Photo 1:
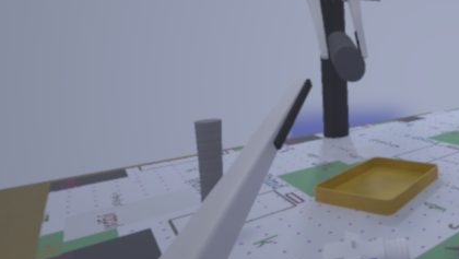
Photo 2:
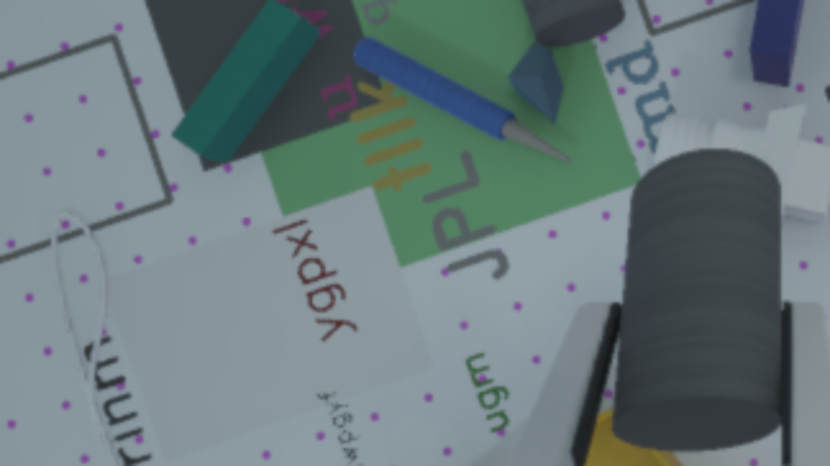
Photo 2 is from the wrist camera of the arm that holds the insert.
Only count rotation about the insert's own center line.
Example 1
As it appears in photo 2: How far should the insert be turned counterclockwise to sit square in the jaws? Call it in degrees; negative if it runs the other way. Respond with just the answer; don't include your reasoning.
24

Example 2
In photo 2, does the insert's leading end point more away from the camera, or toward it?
away

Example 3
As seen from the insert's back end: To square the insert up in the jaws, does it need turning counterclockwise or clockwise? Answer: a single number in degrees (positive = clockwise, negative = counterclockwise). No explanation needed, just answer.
-24

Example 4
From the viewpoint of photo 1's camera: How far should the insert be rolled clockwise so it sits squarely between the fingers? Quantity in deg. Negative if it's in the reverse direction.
24

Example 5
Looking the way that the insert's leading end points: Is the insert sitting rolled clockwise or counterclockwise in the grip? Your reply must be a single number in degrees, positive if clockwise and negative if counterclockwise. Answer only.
24
